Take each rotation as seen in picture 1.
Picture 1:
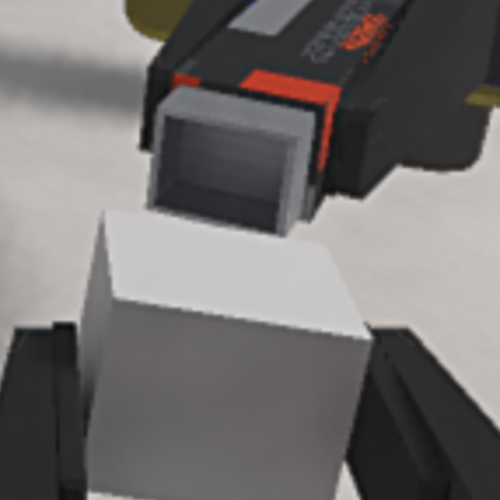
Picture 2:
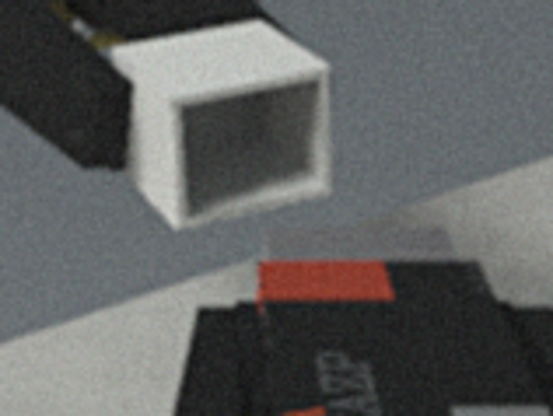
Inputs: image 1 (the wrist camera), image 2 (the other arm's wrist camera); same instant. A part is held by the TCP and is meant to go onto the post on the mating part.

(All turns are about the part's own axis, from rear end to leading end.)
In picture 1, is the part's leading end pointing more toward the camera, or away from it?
Away

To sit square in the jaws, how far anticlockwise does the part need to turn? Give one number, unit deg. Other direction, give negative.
10
